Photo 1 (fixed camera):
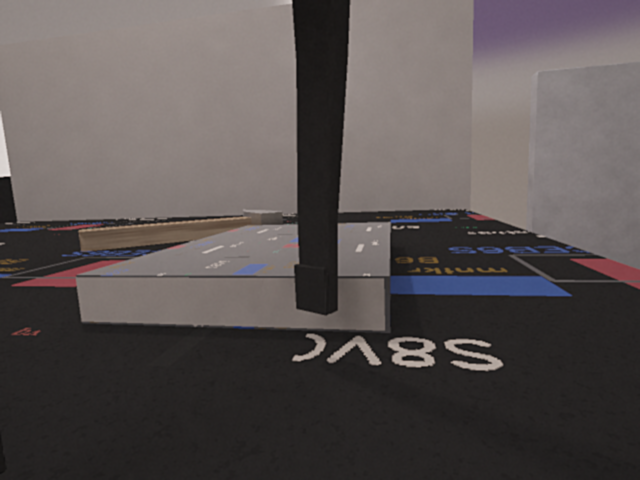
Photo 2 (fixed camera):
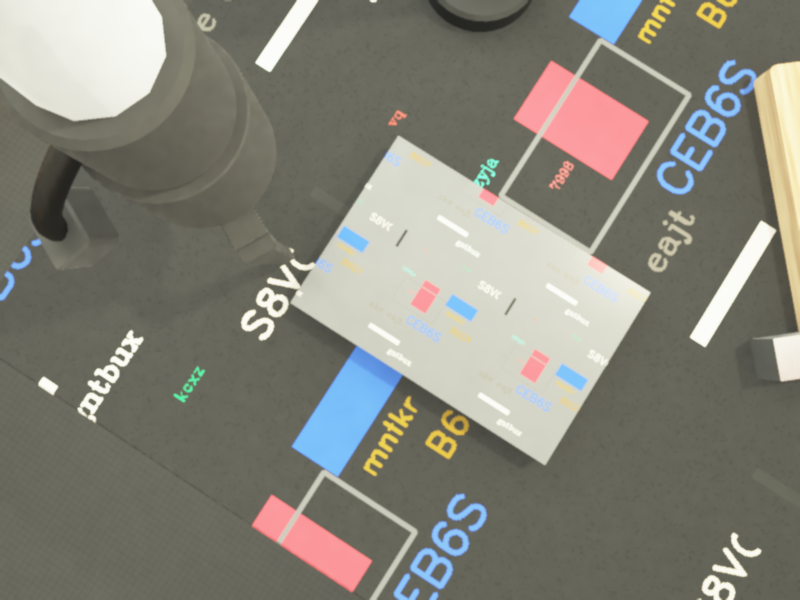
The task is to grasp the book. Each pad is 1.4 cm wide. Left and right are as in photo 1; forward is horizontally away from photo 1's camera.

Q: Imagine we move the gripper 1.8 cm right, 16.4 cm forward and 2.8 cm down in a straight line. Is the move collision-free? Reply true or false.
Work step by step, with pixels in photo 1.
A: Path of the gripper's tip: [206, 359] to [305, 289]
Height above the table: 1.7 cm to -1.2 cm
After 1.6 cm, a finger hits the book at [315, 275].
Answer: false
